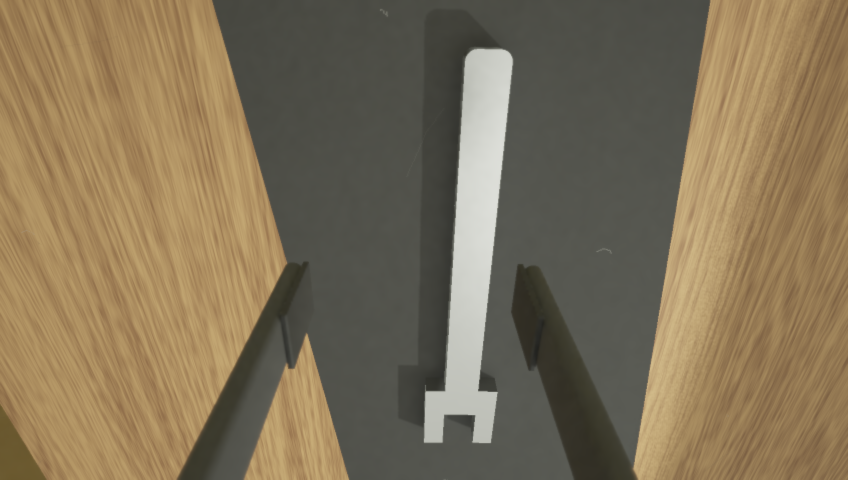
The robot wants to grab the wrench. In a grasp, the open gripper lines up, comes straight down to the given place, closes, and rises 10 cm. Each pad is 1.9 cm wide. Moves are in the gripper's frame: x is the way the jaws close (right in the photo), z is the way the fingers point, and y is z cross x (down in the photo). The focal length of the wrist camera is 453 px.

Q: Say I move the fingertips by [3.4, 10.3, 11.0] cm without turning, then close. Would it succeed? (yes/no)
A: yes

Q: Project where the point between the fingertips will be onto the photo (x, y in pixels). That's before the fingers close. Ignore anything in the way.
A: [465, 327]

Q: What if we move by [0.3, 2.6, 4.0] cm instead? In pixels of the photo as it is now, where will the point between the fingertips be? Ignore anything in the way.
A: [419, 286]
